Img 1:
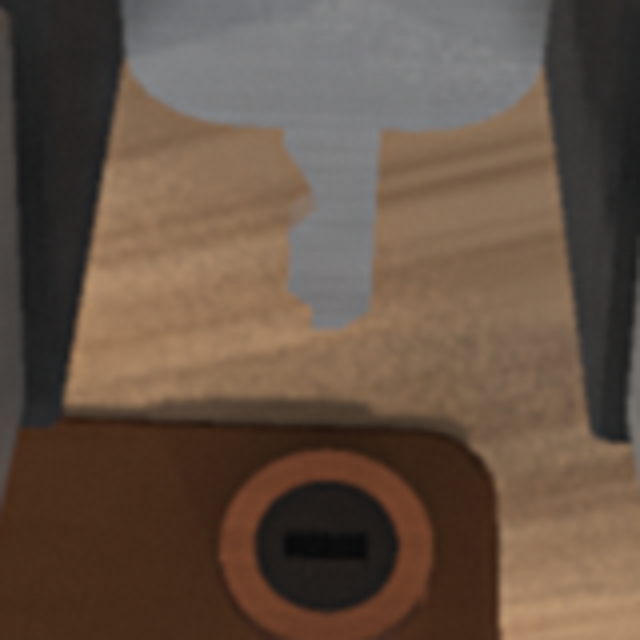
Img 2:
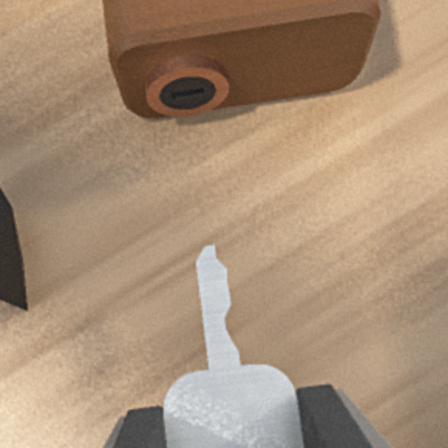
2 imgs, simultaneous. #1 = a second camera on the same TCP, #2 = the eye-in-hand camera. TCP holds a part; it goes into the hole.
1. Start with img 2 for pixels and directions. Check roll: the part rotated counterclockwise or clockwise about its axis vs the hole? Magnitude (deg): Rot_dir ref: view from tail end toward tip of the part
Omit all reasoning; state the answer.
0°
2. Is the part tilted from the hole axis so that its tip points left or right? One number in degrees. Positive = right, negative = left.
0
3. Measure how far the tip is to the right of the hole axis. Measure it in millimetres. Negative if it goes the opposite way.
1
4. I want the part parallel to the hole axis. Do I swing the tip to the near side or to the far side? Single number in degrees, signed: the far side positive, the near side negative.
0
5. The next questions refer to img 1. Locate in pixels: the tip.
[325, 318]
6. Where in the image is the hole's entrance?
[326, 545]
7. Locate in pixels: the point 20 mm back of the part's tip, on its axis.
[330, 164]
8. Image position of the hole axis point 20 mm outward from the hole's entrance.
[329, 425]
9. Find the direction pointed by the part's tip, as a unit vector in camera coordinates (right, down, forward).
[-0.01, 0.67, 0.74]
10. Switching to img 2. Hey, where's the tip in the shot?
[210, 247]
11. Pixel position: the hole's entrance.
[187, 93]
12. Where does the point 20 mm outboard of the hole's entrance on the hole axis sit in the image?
[198, 180]
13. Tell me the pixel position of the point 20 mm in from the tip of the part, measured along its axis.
[221, 339]
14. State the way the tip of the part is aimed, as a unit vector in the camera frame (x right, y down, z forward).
[-0.12, -0.99, 0.12]
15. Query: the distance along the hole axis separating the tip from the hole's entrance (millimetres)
35
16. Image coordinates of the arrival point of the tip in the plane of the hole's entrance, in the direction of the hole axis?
[190, 94]
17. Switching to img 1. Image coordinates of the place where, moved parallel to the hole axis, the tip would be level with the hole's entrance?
[320, 539]
